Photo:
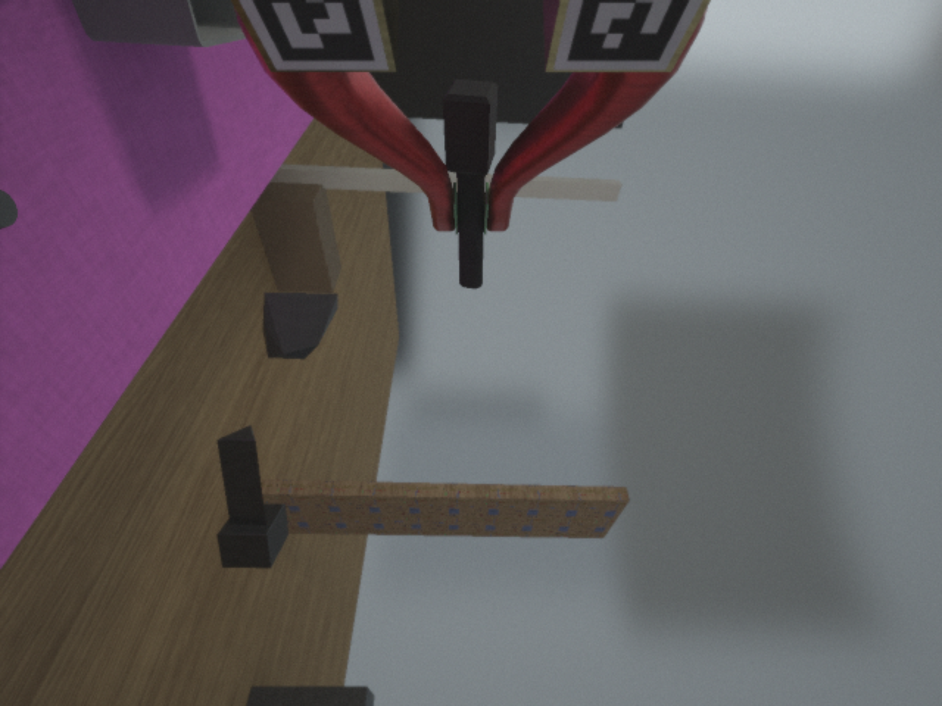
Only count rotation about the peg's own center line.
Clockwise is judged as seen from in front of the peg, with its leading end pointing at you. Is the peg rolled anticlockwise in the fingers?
Yes
